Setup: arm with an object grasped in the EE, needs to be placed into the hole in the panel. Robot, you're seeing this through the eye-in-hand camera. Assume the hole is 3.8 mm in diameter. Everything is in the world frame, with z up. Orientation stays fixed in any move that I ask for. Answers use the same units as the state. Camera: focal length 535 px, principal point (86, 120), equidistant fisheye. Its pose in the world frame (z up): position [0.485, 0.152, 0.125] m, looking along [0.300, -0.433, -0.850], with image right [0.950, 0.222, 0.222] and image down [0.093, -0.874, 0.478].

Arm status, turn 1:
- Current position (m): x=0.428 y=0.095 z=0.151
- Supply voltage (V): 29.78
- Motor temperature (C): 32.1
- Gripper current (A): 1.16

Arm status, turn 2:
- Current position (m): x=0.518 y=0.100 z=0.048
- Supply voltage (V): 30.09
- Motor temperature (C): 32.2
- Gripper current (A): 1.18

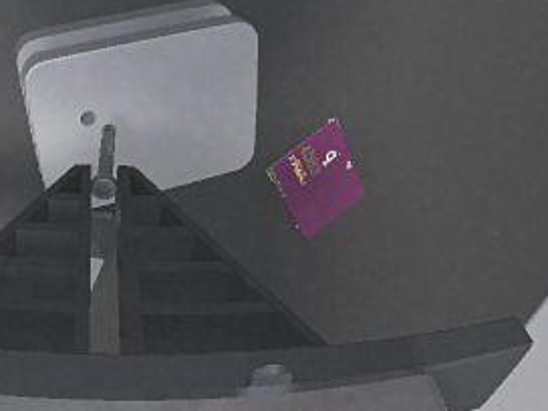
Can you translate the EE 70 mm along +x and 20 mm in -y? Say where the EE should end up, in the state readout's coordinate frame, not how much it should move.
x=0.588 y=0.080 z=0.048
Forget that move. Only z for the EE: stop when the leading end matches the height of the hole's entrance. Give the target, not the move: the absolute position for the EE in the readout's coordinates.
x=0.518 y=0.100 z=0.040
